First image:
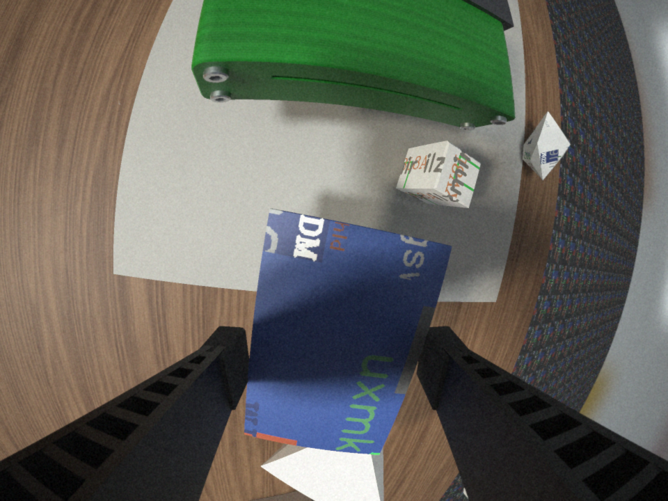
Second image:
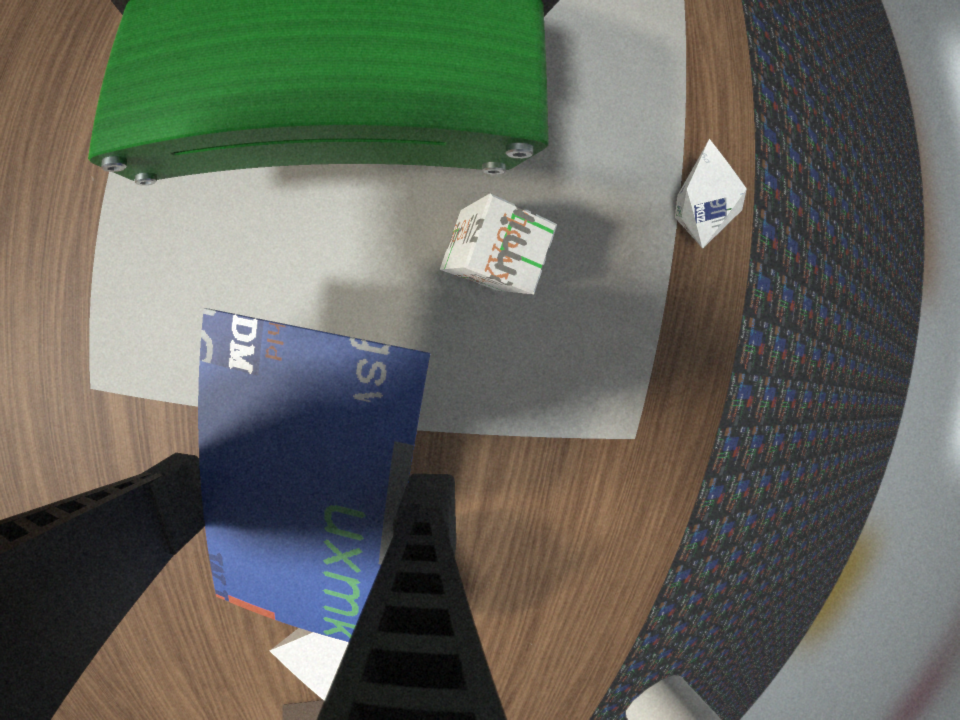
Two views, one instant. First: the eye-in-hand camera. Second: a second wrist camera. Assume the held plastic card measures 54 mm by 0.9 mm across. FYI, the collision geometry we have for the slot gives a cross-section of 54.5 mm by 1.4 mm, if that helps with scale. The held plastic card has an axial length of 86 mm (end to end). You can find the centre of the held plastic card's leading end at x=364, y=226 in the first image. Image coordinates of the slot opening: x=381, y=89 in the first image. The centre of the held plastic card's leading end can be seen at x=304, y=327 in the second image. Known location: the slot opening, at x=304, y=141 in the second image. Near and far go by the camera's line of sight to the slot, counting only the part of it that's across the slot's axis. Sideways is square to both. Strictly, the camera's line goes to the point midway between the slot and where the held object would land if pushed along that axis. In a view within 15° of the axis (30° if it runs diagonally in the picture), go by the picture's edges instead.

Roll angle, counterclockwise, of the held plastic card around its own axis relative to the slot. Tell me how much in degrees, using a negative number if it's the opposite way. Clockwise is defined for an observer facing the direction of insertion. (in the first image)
18

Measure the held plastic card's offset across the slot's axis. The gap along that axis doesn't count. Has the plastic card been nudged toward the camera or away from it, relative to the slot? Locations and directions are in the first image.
Away from it

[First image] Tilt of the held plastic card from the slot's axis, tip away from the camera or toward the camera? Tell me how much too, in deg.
away, 4°

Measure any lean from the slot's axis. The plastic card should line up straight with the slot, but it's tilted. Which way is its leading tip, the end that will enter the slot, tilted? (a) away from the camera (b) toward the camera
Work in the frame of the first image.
a

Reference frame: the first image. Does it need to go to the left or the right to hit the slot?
right

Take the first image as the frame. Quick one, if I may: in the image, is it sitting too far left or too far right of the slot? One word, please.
left

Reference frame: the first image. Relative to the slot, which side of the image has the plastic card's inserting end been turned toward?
Right

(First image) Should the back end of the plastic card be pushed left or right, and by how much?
Right, 10°

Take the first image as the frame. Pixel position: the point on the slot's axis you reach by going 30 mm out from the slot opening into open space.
x=380, y=204

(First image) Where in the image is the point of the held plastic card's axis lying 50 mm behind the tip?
x=330, y=378

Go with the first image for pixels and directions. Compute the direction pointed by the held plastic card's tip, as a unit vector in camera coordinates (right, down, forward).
[0.20, -0.97, -0.15]

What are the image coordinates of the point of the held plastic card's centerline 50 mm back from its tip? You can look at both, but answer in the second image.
x=291, y=531

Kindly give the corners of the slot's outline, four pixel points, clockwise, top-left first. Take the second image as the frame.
x=175, y=152, x=441, y=142, x=439, y=144, x=178, y=154

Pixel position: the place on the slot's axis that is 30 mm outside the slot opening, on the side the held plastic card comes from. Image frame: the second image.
x=300, y=297

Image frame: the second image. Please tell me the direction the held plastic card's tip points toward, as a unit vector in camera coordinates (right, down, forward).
[0.20, -0.97, -0.15]

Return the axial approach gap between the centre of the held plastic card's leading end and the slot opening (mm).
37 mm

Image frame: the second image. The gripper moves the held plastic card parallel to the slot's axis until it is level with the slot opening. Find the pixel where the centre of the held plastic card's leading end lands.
x=306, y=153

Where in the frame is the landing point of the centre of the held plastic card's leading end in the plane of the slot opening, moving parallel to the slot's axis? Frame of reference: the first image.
x=366, y=98

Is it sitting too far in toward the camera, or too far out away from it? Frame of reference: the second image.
Too far out away from it
